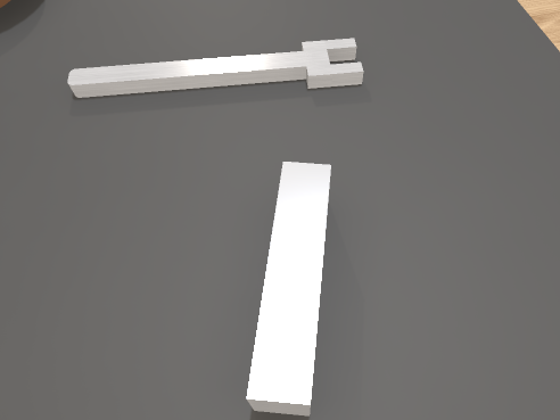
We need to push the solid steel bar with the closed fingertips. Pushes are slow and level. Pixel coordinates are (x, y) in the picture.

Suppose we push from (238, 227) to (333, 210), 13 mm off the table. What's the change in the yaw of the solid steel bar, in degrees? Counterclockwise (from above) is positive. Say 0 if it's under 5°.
-34
